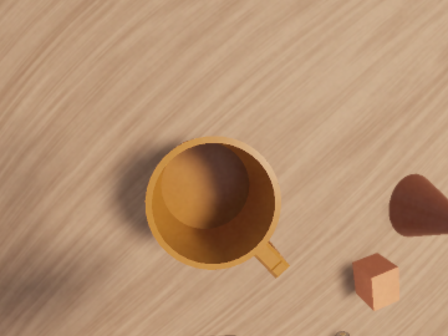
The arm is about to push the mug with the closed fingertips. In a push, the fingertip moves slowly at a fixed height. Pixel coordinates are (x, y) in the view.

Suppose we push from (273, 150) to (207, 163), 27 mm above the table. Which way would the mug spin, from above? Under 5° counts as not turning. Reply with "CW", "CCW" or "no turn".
CCW
